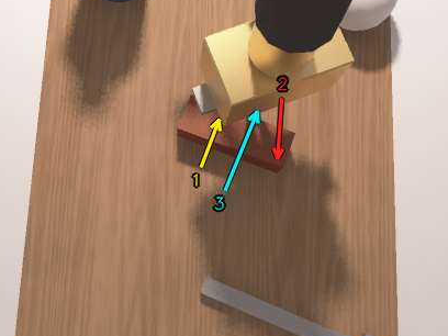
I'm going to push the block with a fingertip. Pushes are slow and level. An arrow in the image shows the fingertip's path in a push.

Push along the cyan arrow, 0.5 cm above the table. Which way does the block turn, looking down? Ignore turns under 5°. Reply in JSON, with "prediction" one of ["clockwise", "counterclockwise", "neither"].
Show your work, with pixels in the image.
The push goes from (225, 189) to (257, 112).
In the image, it goes mostly up.
The center of mass is at (234, 134).
The push's line passes right of the center of mass.
Pushing up, right of the center of mass, turns it counterclockwise.
Answer: {"prediction": "counterclockwise"}
